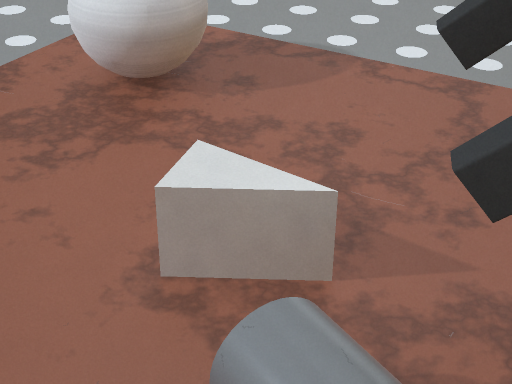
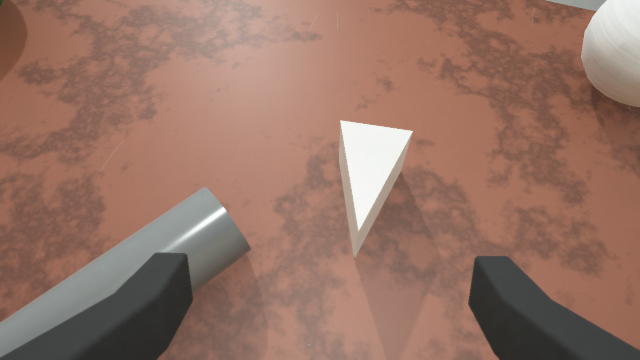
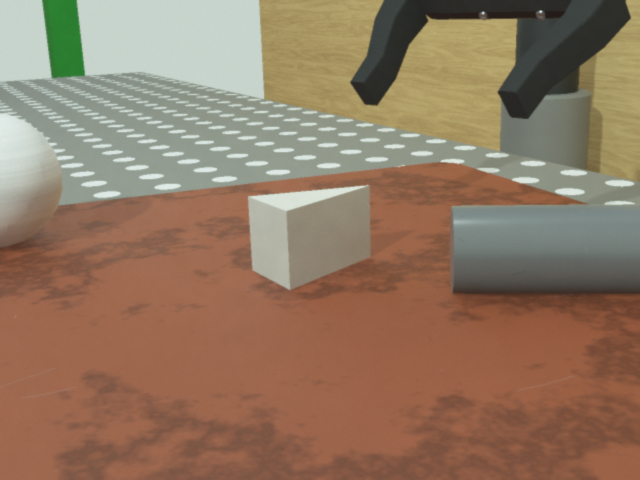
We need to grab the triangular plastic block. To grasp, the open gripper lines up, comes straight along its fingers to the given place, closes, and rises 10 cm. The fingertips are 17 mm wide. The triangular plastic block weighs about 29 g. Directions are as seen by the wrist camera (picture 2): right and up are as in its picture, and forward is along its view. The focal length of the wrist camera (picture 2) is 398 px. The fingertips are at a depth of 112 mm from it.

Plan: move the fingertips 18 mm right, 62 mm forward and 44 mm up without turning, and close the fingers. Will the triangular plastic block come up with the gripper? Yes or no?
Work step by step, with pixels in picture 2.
Open fingertips: (278, 143) and (459, 144)
Their height above the table: 40 mm
Way in: clear.
The fingers overlap it by 1 mm from their tips.
They meet a corner or a slope.
That's too steep for friction to hold.
Answer: No

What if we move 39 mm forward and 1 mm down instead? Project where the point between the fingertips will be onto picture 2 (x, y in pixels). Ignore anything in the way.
(327, 256)

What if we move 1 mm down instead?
(329, 282)
